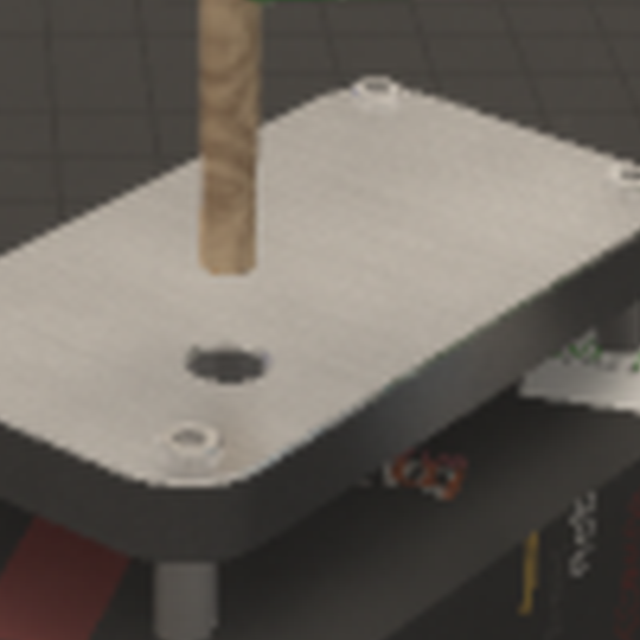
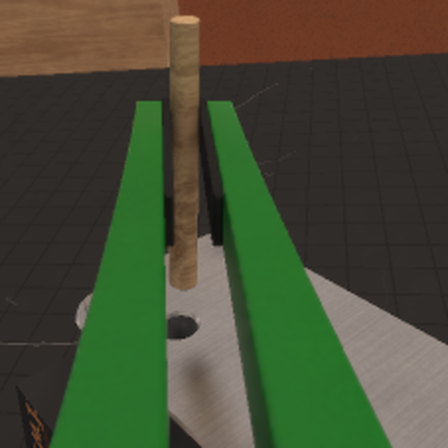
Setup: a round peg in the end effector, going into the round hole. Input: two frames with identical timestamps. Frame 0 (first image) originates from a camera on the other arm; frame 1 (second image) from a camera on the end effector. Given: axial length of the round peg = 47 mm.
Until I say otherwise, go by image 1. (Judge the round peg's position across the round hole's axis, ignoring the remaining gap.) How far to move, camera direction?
2 mm toward the camera.
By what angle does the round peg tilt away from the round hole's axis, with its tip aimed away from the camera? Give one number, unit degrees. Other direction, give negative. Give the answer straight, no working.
-7
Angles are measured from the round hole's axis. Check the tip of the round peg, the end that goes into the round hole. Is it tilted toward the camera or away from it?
Toward the camera
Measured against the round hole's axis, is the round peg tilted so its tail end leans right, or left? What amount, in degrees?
left, 2°
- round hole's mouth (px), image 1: x=227, y=361
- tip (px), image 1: x=227, y=267
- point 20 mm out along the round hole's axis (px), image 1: x=236, y=152
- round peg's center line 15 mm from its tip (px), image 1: x=229, y=100
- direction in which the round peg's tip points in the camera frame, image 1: [-0.02, 0.97, 0.23]
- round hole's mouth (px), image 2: x=178, y=325
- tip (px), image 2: x=183, y=282
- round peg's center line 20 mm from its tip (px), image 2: x=183, y=175
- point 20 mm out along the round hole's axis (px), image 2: x=164, y=220
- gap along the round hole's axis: 8 mm
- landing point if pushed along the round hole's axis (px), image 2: x=188, y=324
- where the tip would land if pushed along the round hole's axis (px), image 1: x=224, y=351
